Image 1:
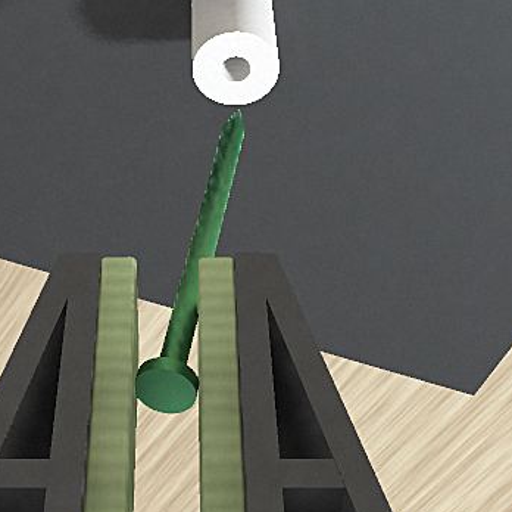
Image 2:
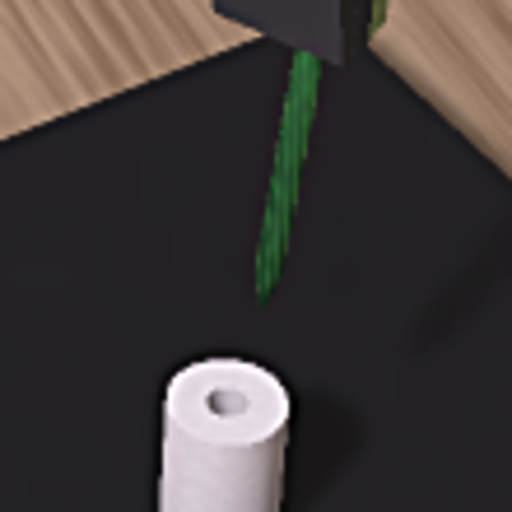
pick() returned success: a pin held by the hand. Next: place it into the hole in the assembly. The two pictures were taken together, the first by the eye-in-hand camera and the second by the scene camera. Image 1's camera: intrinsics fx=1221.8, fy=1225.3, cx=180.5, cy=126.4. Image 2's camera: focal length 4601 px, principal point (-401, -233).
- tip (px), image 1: (238, 110)
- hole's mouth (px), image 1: (235, 69)
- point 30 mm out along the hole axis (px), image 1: (251, 301)
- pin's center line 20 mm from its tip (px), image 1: (196, 271)
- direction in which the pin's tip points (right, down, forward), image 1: [0.19, -0.57, 0.80]
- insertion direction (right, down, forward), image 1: [0.00, -0.58, 0.81]
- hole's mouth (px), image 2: (227, 402)
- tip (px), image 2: (261, 308)
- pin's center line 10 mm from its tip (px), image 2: (286, 176)
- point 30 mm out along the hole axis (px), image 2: (253, 47)
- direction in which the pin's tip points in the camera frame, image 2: [-0.09, 0.88, 0.47]
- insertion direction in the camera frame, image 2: [0.03, 0.80, 0.60]
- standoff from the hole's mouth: 9.4 mm
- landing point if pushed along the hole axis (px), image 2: (253, 414)
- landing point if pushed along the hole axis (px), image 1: (234, 51)
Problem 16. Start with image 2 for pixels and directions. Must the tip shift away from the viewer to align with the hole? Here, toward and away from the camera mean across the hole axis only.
yes
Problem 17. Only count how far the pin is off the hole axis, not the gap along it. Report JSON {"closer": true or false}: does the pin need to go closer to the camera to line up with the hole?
{"closer": false}
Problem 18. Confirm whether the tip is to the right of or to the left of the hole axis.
right
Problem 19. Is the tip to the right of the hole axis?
yes
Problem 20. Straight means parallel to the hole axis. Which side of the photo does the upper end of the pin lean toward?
The right.
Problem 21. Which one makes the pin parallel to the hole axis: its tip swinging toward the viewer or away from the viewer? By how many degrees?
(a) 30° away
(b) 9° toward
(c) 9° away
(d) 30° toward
c
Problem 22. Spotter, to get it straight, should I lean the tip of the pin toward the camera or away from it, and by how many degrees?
Away from the camera, 9°
